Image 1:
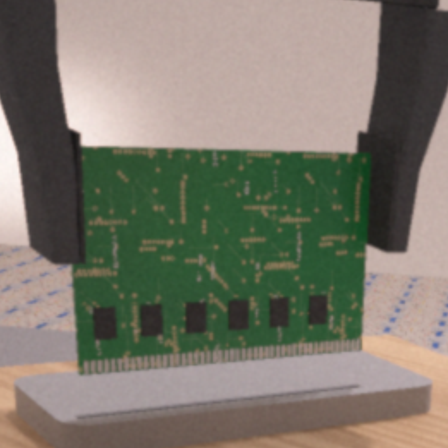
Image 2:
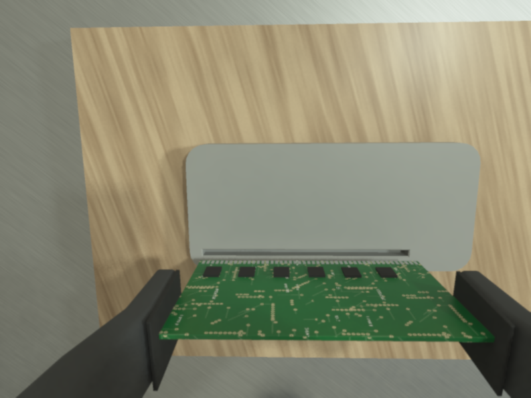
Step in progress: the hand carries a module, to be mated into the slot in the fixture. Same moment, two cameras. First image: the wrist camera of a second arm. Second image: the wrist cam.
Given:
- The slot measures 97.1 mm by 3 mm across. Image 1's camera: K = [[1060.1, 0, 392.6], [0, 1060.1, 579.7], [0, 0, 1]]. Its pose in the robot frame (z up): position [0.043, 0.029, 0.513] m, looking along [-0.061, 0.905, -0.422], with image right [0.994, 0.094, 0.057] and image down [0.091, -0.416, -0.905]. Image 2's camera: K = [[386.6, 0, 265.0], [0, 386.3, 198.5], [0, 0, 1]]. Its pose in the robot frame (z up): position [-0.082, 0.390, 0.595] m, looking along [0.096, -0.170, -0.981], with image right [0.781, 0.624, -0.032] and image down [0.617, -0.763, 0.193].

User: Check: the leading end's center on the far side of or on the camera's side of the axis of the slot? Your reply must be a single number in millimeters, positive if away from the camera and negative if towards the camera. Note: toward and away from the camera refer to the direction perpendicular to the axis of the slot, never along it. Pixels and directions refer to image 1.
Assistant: 0
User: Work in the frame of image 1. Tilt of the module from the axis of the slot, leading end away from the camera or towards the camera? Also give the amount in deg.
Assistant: 0°
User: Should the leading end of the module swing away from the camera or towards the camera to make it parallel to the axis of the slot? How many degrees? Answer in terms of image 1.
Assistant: 0°
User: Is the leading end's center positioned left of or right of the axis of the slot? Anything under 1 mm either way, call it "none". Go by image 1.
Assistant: none
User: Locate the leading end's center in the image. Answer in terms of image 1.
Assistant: (230, 361)
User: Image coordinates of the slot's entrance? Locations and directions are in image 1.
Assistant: (229, 400)
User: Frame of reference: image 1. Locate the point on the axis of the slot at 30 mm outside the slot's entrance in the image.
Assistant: (228, 303)
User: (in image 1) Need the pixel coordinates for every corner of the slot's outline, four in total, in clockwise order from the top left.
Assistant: (79, 415), (354, 384), (358, 386), (83, 418)
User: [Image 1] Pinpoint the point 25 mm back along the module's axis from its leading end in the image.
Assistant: (230, 279)
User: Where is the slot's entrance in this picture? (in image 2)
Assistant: (304, 253)
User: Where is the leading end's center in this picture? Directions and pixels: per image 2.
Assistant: (307, 262)
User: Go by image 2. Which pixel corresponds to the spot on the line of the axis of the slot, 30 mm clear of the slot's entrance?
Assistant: (309, 278)
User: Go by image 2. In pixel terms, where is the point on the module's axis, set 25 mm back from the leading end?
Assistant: (313, 285)
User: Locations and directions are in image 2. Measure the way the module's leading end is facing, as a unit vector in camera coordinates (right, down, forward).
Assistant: [0.03, -0.19, 0.98]
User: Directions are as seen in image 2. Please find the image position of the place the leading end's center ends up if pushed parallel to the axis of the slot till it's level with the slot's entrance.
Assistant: (305, 253)
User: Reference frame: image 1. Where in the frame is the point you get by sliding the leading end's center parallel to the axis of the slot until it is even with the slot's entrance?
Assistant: (230, 400)
